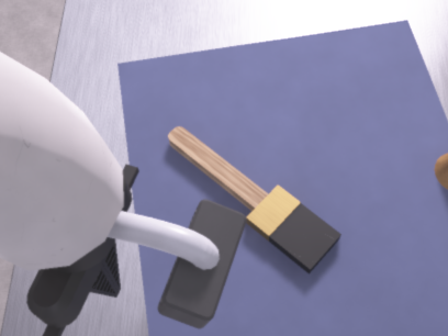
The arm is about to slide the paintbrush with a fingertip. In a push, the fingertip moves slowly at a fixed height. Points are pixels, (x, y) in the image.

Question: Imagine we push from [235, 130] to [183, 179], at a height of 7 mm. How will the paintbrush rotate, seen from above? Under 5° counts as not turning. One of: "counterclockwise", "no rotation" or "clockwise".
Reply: counterclockwise
